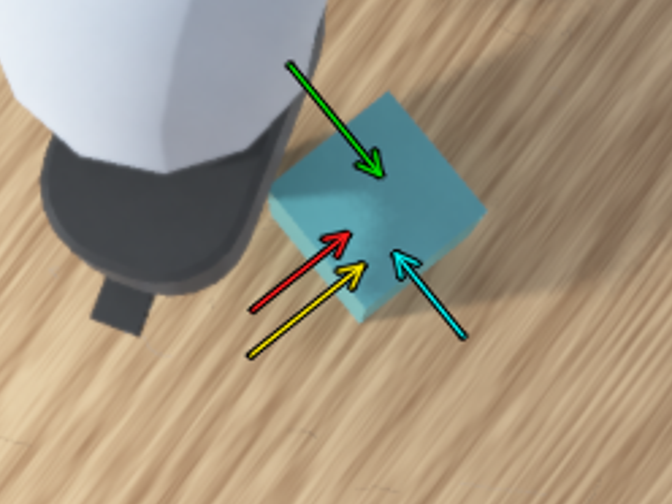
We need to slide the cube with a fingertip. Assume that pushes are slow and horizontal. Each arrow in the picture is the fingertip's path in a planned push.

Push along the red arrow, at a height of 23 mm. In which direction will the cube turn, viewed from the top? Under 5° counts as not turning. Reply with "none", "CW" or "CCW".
none
